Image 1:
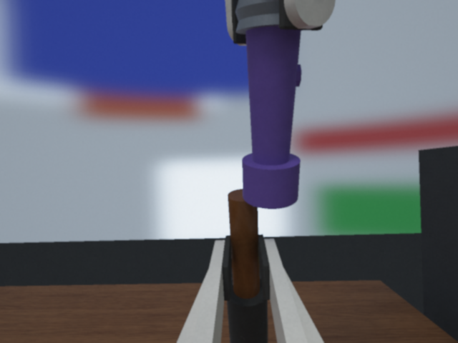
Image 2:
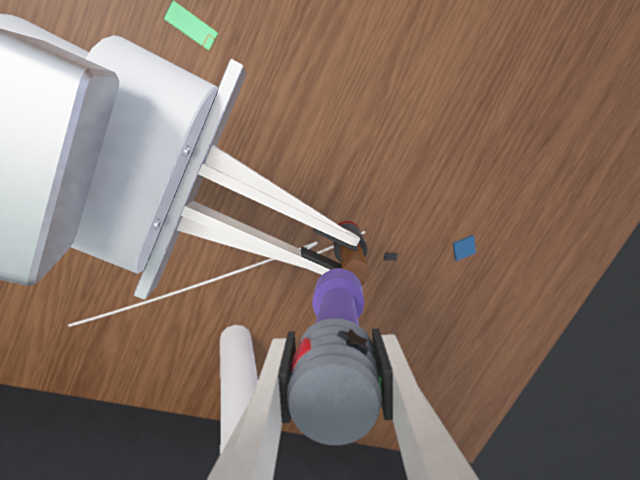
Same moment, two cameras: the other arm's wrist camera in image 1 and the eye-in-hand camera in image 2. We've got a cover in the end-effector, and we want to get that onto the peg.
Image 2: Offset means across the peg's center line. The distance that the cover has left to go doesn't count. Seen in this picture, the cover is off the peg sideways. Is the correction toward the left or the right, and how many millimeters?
Toward the right, 9.2 mm
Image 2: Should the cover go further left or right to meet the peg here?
right
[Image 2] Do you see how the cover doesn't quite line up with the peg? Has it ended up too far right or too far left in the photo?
It's ended up too far left.
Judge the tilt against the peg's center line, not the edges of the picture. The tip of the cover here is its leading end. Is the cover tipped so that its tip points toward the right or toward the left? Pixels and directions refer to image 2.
Its tip points toward the right.
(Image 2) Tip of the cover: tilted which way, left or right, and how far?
2.1° to the right
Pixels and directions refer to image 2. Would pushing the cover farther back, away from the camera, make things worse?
Yes
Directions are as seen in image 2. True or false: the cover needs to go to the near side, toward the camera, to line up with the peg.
True
